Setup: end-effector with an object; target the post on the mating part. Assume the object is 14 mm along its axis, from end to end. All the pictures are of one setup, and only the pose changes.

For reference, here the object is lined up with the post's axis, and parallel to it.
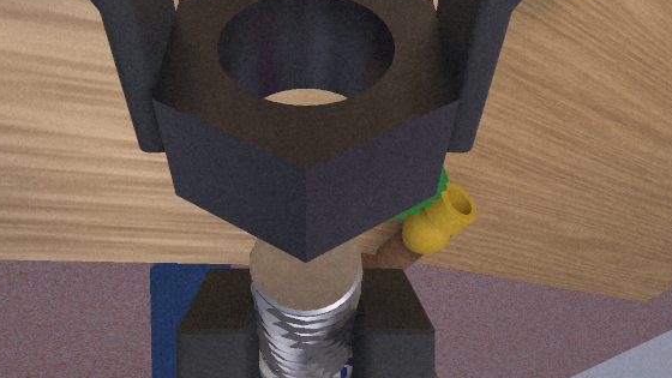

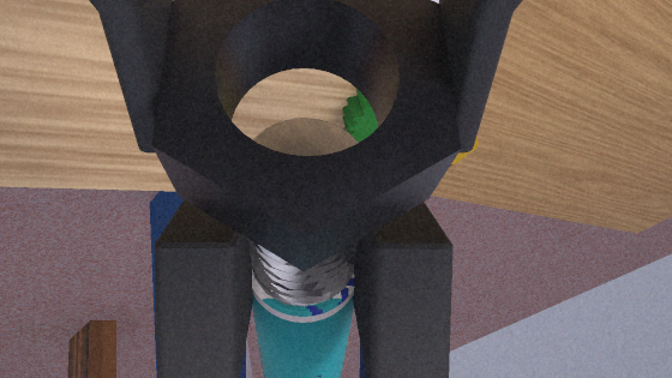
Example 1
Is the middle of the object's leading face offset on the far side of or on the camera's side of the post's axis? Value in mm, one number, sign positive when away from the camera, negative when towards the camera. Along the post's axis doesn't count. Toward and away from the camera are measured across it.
0
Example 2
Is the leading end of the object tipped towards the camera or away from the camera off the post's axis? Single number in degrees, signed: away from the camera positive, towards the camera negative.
12
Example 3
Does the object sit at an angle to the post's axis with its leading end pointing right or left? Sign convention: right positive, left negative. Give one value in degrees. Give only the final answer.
-1
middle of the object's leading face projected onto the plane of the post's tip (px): (304, 167)
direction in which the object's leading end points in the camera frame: [-0.02, 0.49, 0.87]

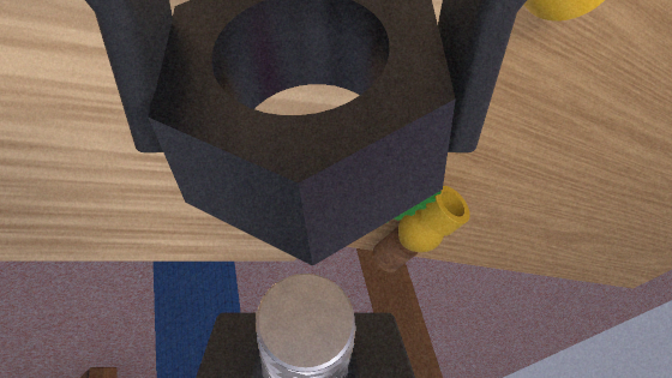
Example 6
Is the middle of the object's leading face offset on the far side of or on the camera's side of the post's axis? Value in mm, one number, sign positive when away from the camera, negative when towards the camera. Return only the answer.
2
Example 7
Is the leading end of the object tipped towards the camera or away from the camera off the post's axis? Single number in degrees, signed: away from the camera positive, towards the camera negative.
1
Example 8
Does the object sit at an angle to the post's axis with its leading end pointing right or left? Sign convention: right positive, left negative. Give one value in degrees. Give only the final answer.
5
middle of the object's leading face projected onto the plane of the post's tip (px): (309, 304)
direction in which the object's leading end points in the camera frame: [0.09, 0.69, 0.72]

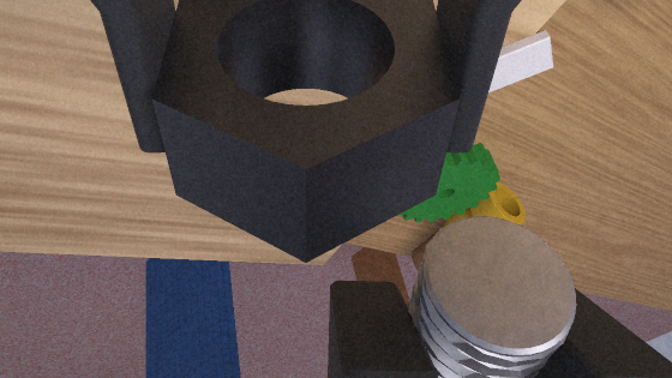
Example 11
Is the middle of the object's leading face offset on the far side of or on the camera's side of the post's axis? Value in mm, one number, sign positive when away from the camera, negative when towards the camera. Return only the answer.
5
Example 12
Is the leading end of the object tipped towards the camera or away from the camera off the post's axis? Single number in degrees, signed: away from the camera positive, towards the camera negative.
0
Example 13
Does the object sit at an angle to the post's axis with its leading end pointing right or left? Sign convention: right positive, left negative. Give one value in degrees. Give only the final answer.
1
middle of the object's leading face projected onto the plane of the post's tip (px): (304, 182)
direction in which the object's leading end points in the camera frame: [0.00, 0.73, 0.68]

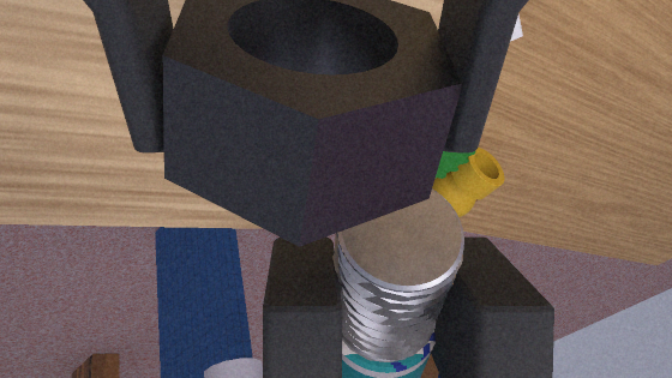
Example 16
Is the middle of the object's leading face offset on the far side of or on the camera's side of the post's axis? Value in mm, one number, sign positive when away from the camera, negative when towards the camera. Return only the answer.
0
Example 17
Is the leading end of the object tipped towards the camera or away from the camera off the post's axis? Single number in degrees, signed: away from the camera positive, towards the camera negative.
-16
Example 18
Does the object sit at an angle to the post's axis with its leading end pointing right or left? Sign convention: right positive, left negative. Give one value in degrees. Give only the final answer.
-4
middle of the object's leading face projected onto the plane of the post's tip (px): (299, 212)
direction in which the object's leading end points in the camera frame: [-0.11, 0.85, 0.51]

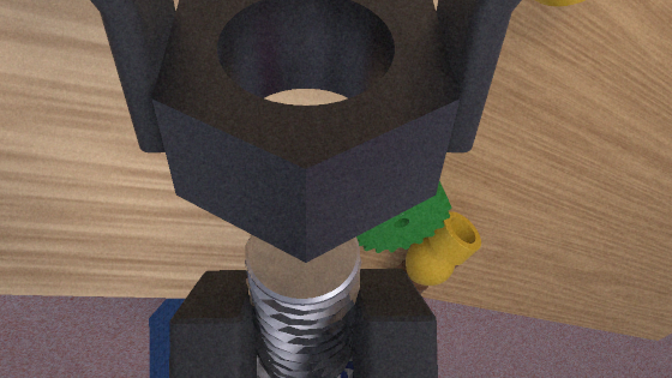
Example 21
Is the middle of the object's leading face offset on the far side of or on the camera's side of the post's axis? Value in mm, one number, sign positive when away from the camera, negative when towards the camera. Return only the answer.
-2
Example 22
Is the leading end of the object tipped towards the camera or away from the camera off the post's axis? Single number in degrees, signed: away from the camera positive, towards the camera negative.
4
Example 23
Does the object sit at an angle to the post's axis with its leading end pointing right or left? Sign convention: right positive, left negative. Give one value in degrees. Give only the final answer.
0
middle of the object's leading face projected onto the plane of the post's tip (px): (307, 260)
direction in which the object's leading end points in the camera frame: [0.00, 0.73, 0.68]

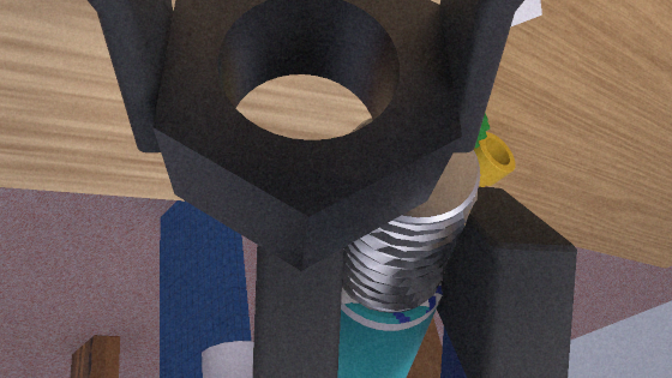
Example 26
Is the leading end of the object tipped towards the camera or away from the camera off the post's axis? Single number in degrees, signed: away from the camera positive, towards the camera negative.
8
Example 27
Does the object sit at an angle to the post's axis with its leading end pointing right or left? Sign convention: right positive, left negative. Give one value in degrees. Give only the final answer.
-3
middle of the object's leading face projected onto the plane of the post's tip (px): (302, 152)
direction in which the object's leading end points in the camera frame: [-0.05, 0.57, 0.82]

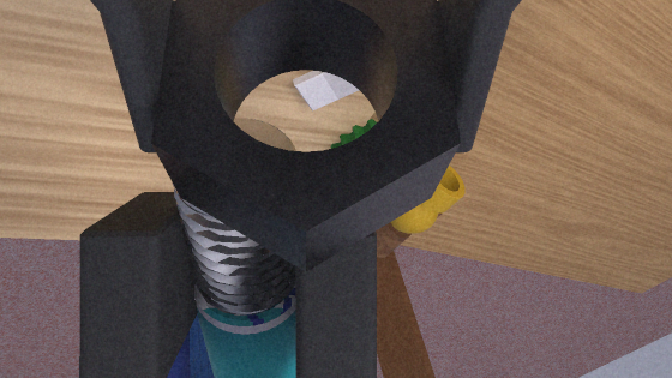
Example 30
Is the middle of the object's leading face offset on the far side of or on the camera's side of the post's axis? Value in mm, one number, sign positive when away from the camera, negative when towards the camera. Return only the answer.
-3
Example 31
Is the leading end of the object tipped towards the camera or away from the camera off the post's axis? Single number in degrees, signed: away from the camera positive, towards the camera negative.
17
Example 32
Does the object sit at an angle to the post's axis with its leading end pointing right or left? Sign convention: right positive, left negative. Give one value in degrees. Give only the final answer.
2
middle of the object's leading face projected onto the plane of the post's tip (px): (306, 176)
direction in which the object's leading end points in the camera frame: [0.00, 0.51, 0.86]
